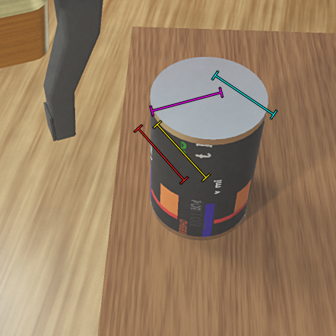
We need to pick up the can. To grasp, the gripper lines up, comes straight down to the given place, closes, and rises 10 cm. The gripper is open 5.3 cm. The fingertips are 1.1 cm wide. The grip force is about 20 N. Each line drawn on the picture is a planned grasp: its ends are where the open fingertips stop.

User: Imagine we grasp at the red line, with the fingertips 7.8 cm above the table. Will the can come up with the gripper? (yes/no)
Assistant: no
